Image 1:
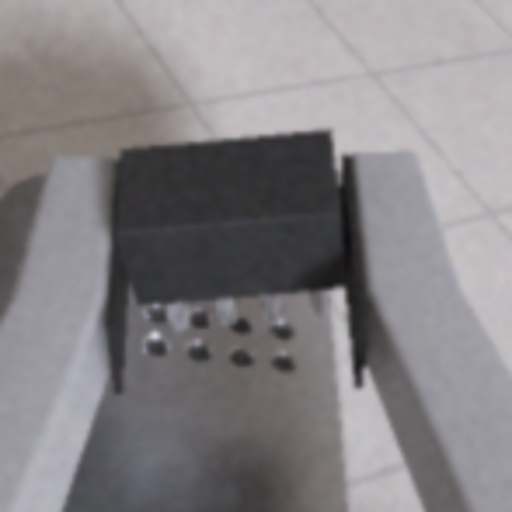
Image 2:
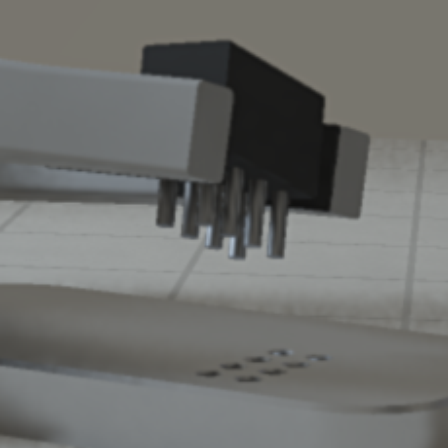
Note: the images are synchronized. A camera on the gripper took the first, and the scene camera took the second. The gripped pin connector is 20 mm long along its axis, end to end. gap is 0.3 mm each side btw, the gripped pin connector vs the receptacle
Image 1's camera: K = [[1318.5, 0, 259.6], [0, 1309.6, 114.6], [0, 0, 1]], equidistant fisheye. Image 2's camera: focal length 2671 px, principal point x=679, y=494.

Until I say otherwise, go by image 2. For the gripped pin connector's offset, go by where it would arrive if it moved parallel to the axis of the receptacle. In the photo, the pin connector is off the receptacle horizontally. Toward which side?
The left side

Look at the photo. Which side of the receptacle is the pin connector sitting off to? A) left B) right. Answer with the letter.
A

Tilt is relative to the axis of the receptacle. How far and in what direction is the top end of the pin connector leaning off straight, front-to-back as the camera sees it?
21° away from the camera

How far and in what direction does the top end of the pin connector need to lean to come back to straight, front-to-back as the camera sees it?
21° toward the camera

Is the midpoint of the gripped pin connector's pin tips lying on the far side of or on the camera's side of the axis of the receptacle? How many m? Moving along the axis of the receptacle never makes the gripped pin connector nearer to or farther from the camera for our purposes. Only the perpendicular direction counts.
Far side, 0.003 m

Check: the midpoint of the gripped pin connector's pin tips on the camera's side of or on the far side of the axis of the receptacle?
Far side

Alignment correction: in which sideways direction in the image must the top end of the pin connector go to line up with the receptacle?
Left

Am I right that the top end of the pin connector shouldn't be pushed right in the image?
Yes

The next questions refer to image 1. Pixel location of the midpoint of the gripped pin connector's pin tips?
x=251, y=297

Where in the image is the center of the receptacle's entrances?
x=220, y=337

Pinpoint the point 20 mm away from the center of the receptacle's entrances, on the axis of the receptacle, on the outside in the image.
x=259, y=219

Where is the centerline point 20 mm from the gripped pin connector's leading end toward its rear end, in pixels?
x=224, y=179

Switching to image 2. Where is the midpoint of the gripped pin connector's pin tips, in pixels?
x=221, y=241

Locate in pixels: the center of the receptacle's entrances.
x=264, y=365

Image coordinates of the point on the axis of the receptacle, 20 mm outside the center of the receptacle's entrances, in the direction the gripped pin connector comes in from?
x=267, y=189

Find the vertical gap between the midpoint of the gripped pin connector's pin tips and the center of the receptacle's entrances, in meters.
0.014 m

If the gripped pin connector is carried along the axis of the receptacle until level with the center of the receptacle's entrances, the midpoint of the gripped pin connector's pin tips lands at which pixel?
x=220, y=360

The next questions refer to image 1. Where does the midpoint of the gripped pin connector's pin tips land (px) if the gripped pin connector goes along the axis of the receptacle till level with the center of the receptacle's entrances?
x=224, y=374
